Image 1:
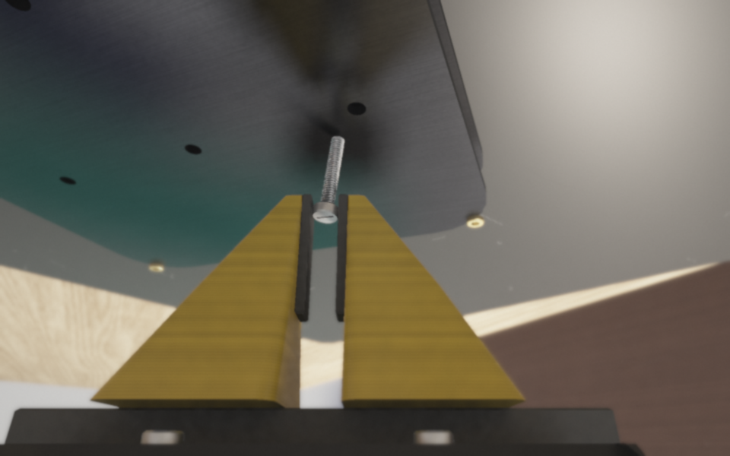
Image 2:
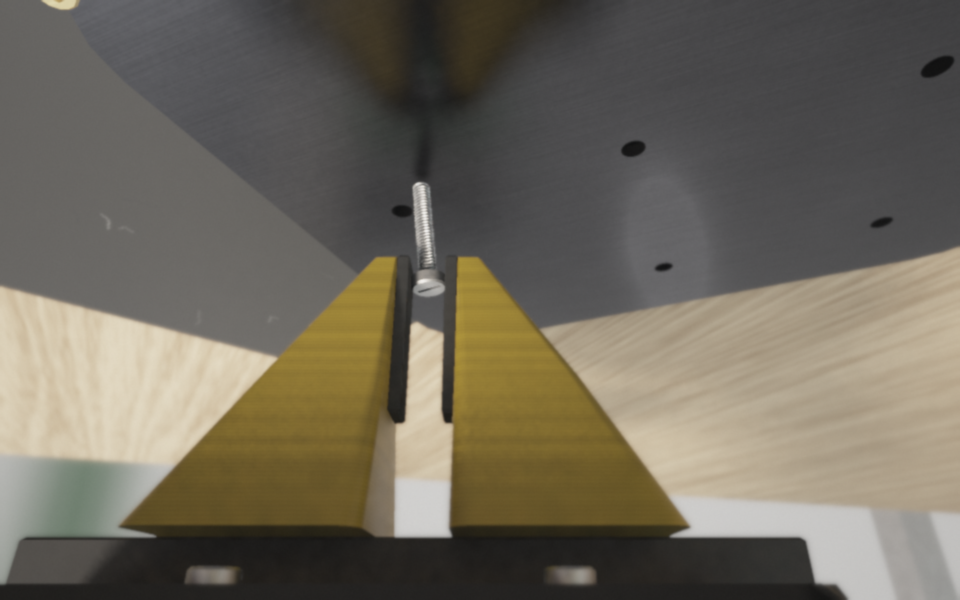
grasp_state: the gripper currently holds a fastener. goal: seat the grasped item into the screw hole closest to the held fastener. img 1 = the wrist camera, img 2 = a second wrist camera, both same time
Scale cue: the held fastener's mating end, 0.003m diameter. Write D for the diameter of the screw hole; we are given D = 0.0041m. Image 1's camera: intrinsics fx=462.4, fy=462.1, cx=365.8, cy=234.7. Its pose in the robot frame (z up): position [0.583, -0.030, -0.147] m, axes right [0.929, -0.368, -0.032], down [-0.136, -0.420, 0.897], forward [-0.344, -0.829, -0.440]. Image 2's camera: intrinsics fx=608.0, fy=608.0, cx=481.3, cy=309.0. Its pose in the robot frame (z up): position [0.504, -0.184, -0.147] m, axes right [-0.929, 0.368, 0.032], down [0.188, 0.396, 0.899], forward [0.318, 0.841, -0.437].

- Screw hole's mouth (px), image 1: [356, 108]
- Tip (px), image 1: [338, 139]
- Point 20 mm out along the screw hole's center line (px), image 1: [352, 189]
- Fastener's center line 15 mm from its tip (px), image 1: [328, 195]
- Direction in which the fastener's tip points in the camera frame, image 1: [0.11, -0.89, 0.44]
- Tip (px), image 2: [421, 187]
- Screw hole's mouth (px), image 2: [402, 211]
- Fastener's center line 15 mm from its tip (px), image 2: [426, 260]
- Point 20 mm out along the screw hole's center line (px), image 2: [399, 305]
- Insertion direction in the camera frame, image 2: [-0.03, -0.90, 0.44]
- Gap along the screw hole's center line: 1.4 mm
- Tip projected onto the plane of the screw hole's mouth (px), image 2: [421, 180]
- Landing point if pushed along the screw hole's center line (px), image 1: [338, 135]

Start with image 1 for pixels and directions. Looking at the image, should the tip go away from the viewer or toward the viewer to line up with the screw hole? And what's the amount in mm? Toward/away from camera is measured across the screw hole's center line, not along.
9.3 mm toward

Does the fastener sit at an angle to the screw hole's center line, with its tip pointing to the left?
No

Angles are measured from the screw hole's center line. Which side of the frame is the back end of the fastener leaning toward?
Left

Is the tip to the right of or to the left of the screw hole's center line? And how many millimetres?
3.7 mm left
